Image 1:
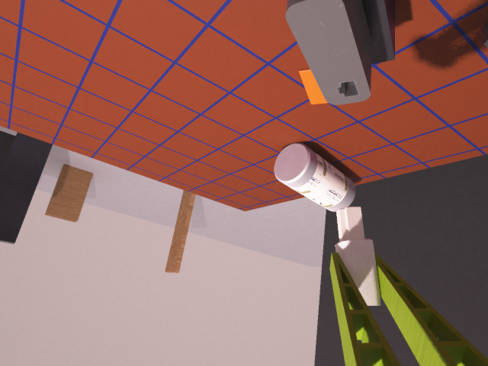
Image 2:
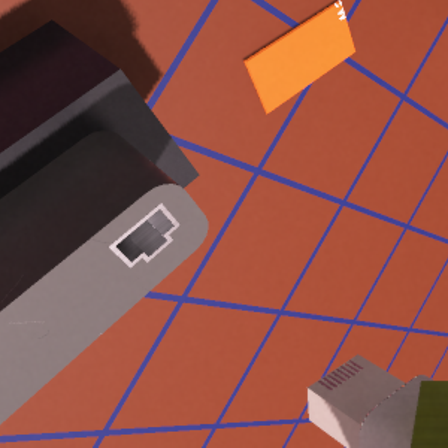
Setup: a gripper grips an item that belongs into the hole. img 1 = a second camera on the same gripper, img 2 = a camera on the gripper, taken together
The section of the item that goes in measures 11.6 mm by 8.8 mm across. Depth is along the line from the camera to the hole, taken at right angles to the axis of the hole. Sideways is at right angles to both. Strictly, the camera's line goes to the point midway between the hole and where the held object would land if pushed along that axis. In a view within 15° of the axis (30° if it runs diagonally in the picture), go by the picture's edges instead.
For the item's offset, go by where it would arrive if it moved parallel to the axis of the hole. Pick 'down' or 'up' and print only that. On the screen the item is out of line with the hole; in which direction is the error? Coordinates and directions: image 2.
up

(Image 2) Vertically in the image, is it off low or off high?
High

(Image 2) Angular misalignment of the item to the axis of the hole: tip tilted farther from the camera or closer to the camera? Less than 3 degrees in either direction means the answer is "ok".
Farther

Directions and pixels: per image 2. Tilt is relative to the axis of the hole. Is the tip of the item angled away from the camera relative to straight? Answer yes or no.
yes

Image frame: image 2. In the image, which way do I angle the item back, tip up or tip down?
Tip up

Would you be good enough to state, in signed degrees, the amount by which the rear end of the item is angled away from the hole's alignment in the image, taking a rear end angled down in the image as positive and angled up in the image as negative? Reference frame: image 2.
-7°

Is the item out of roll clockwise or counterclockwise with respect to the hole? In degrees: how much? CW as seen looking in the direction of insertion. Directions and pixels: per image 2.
30 degrees clockwise

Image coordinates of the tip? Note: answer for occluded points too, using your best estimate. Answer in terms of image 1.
(349, 209)

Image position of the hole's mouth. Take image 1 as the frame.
(349, 88)

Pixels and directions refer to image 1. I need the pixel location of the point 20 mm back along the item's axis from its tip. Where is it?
(354, 253)

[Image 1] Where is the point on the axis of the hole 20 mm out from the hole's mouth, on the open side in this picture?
(347, 121)

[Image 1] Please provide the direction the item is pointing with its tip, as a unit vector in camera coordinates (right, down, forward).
[-0.02, -0.95, 0.32]

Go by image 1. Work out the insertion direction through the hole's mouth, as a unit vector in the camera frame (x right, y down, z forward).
[0.15, -0.93, 0.34]

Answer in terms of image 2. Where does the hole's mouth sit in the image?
(145, 235)

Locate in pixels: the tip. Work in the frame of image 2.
(333, 385)

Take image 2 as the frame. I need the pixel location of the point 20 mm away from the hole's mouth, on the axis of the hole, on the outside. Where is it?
(190, 278)

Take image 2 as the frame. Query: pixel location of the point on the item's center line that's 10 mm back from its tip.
(372, 411)

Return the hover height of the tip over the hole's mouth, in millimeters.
65.6

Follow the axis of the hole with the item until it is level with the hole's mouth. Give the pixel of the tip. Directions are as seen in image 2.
(154, 218)

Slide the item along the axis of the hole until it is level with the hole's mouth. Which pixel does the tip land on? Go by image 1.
(355, 92)

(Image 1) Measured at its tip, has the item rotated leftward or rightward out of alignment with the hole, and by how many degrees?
Leftward, 9°
